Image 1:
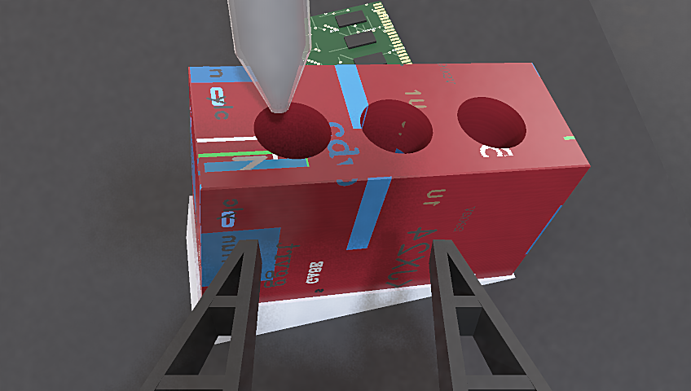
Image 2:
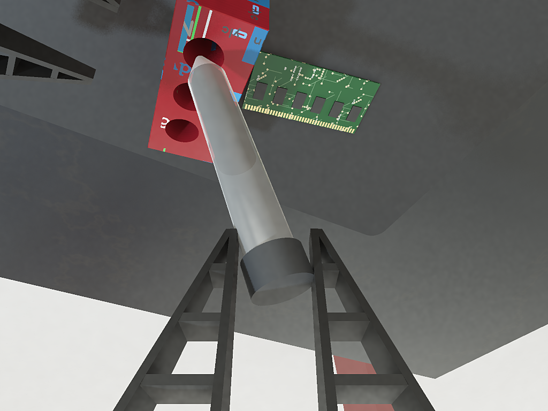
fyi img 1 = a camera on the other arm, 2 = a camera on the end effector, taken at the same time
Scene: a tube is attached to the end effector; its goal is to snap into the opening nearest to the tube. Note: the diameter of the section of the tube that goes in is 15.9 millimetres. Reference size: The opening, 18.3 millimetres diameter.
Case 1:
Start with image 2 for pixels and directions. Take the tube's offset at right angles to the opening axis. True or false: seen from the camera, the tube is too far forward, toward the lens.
True
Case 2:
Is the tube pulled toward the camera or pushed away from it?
pulled
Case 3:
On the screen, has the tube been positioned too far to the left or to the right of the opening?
It has been positioned too far to the left.
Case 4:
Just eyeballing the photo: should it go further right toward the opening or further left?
It should go further right.
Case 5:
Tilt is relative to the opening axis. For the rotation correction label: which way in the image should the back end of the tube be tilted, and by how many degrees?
Left, 17°
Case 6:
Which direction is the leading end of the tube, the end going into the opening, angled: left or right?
left
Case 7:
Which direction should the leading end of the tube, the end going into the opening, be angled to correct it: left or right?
right
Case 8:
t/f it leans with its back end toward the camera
true
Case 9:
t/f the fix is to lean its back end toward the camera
false
